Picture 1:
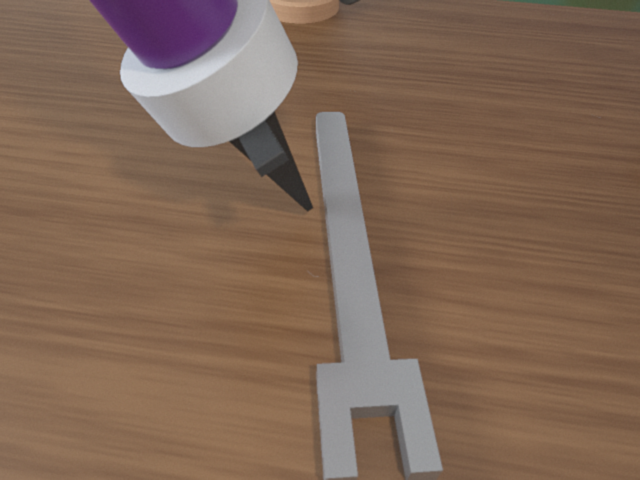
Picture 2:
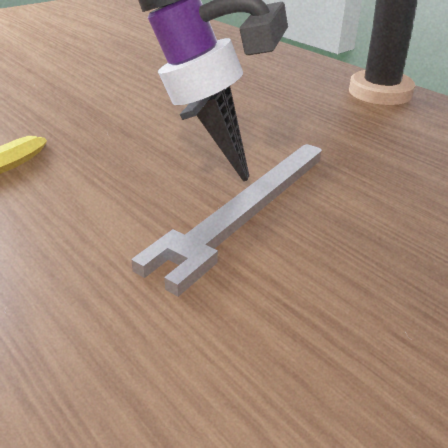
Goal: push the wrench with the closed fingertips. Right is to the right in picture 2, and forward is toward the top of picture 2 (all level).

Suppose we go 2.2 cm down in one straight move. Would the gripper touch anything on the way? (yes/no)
yes
